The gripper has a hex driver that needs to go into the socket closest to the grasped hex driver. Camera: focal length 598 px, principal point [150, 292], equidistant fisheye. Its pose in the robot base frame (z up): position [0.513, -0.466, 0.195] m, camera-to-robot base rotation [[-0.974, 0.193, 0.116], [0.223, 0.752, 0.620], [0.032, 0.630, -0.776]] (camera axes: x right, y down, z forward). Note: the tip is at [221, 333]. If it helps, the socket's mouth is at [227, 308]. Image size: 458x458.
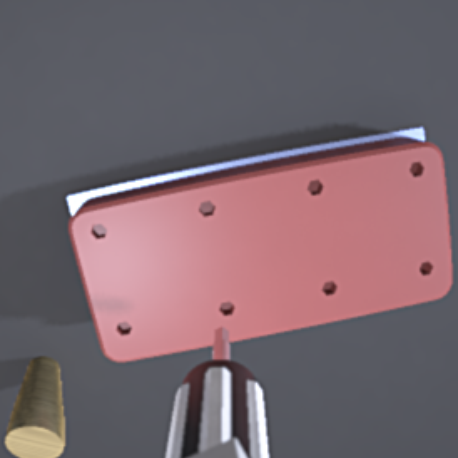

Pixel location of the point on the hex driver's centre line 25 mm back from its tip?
[220, 368]
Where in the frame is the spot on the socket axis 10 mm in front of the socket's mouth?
[229, 319]
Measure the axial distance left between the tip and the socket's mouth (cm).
1.99
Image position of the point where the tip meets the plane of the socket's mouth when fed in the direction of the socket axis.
[217, 310]
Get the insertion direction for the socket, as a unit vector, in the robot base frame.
[0.00, 0.34, -0.94]
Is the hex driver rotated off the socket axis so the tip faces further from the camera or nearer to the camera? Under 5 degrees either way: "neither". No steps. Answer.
neither
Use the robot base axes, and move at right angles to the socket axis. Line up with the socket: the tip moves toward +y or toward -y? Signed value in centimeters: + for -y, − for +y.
0.01
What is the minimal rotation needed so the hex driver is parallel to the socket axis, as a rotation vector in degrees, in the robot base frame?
[-1, -4, -1]
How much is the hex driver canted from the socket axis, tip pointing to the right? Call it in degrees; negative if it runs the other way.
4
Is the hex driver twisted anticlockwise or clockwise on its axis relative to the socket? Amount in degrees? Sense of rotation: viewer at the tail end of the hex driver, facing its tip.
Unclear from this view: somewhere between 5 degrees clockwise and 24 degrees anticlockwise. I'd look again from closer, or from another side.
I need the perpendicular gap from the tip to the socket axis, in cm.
0.33
